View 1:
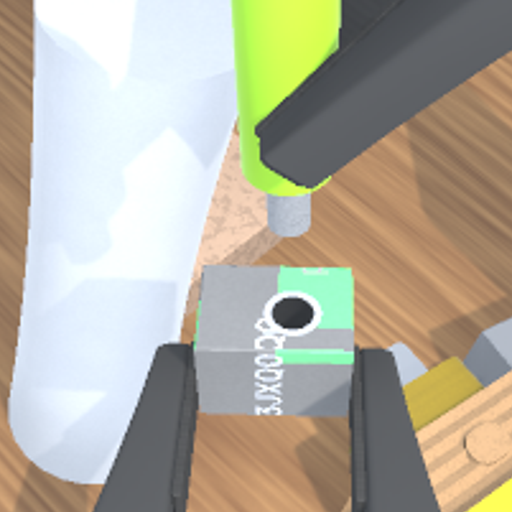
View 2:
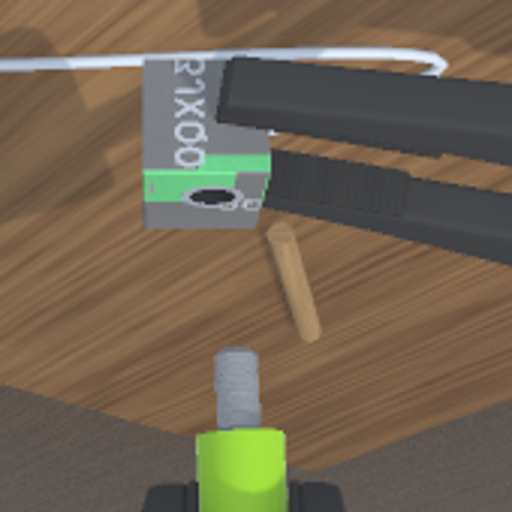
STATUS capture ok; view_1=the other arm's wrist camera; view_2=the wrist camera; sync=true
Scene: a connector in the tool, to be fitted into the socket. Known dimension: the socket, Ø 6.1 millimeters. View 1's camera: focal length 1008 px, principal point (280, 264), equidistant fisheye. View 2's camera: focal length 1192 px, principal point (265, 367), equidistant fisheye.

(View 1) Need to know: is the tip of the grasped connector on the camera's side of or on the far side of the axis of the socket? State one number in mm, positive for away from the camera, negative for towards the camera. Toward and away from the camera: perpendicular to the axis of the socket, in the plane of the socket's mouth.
-3
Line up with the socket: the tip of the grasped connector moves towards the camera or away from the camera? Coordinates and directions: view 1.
away
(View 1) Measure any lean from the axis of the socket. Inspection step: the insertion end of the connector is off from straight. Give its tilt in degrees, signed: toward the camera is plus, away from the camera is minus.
-2°
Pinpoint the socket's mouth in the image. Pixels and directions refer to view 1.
(292, 313)
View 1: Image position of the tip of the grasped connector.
(289, 225)
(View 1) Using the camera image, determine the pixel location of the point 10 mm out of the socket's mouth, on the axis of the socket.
(293, 266)
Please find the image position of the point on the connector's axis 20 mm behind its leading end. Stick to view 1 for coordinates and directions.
(287, 104)
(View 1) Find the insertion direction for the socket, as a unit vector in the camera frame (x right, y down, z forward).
[0.00, 0.67, 0.74]
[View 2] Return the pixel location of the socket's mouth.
(212, 196)
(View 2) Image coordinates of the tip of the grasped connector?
(235, 349)
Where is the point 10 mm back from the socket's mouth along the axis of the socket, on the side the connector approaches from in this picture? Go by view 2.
(213, 269)
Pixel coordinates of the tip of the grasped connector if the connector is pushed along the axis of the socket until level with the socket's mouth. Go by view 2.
(232, 198)
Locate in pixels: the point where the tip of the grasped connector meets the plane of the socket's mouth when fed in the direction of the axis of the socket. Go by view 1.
(287, 327)
